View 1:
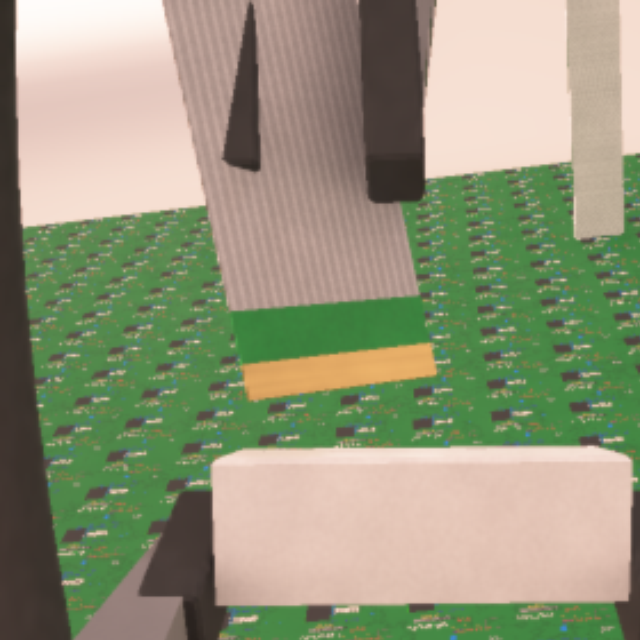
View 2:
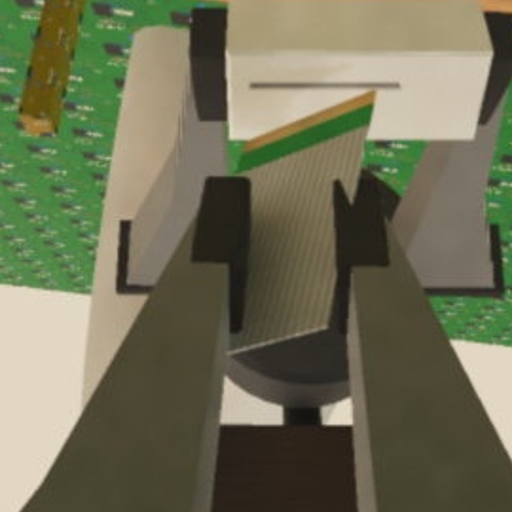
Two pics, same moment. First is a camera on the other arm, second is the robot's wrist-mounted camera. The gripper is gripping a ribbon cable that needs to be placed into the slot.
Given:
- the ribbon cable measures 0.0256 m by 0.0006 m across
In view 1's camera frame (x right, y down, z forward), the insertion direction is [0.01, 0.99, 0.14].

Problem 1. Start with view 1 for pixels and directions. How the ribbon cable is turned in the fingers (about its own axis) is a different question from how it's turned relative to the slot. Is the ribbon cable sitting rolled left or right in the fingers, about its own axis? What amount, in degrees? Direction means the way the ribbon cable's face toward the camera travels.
32° right

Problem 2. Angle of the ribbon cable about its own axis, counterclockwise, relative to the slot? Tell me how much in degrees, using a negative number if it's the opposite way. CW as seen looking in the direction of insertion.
33

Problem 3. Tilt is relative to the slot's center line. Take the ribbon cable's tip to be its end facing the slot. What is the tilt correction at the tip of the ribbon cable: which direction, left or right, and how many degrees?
Left, 11°

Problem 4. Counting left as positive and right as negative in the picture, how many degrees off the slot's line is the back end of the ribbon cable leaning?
11°

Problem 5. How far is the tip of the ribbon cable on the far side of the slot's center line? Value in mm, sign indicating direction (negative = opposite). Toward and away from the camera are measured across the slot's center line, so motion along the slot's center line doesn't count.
-0.4

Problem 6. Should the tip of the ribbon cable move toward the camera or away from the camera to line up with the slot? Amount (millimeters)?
0.4 mm away

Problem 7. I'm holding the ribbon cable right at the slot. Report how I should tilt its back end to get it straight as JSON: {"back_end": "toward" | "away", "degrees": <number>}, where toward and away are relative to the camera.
{"back_end": "toward", "degrees": 6}
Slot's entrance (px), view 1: (375, 450)
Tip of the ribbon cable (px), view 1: (347, 387)
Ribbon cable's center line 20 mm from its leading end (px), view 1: (311, 219)
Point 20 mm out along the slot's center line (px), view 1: (373, 278)
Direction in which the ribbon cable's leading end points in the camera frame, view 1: [0.21, 0.98, 0.04]
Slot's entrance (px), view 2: (326, 86)
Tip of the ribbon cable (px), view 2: (309, 117)
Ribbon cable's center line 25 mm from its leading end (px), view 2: (281, 212)
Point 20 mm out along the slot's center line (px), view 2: (331, 166)
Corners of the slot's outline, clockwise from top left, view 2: (250, 83), (401, 83), (401, 89), (251, 88)
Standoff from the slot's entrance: 7.5 mm
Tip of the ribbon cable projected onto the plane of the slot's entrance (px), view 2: (308, 88)
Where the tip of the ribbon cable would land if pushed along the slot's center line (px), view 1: (348, 451)
